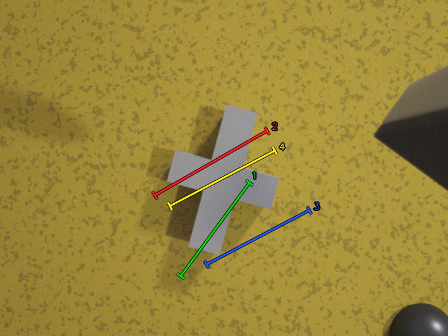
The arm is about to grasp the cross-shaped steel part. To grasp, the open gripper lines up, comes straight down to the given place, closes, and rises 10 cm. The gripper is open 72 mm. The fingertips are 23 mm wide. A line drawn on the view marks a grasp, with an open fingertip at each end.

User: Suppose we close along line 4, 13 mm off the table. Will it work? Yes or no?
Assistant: Yes
